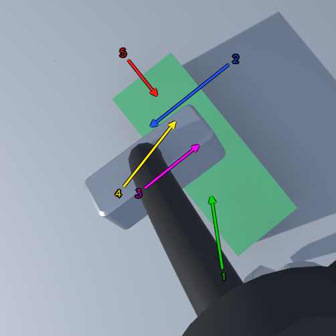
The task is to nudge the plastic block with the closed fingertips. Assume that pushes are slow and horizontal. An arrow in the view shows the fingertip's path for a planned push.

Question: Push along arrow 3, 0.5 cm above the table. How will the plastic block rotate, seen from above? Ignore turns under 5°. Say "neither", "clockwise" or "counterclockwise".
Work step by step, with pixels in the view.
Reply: The push goes from (145, 187) to (197, 145).
In the view, it goes mostly right.
The center of mass is at (205, 155).
The push's line passes above the center of mass.
Pushing right, above the center of mass, turns it clockwise.
Answer: clockwise
